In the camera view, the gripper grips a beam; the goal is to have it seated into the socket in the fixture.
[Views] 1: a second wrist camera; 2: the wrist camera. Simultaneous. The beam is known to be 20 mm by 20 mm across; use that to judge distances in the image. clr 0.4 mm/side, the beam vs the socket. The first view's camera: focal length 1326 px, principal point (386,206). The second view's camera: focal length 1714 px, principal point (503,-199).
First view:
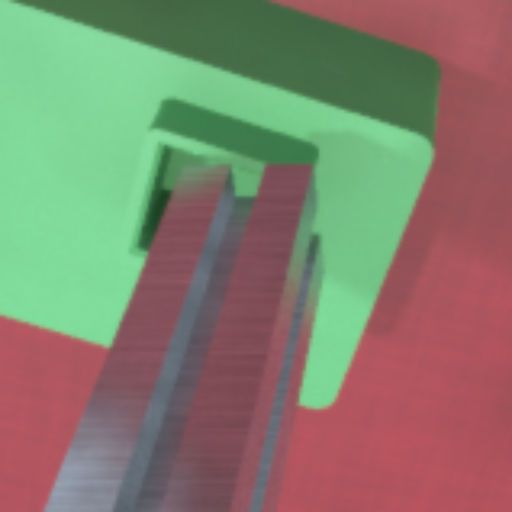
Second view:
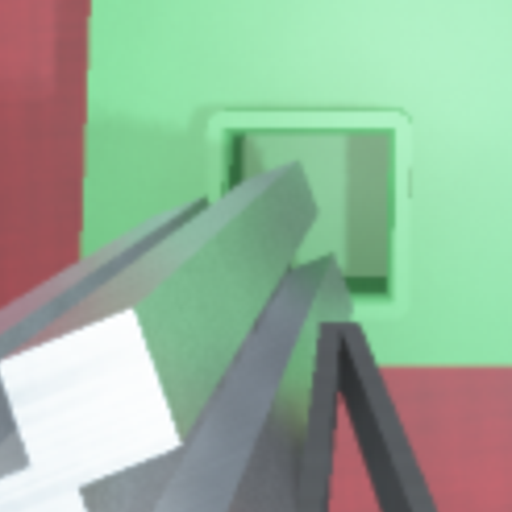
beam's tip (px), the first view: (255,220)
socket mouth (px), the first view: (211,220)
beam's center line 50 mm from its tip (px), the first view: (191,439)
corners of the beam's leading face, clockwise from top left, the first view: (183,165), (313,164), (324,272), (200,273)
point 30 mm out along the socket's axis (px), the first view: (171,335)
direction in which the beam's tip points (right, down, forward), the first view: [0.08, -0.53, 0.84]
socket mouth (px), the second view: (307,214)
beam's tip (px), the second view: (252,261)
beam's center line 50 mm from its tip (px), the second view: (205,322)
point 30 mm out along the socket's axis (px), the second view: (291,240)
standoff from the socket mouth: 4.2 mm
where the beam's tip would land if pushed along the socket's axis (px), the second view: (255,257)
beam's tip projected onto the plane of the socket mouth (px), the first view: (259,205)

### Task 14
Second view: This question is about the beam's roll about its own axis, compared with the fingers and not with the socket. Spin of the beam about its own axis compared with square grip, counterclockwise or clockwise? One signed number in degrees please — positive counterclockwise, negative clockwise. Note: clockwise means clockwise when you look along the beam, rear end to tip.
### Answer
22.3

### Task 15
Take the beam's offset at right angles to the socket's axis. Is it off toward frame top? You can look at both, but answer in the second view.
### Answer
No

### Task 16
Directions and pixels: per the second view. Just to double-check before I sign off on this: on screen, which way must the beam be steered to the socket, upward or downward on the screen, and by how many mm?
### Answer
Upward, 5.4 mm

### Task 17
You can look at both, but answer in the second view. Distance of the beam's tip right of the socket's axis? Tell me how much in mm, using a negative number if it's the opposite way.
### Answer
-6.6

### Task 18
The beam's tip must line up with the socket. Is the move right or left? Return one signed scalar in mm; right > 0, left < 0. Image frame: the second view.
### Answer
6.6

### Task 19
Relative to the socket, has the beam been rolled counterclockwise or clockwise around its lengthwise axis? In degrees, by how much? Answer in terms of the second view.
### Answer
counterclockwise, 21.4°

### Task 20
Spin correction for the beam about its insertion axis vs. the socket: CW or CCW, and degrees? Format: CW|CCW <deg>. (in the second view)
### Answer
CW 21.4
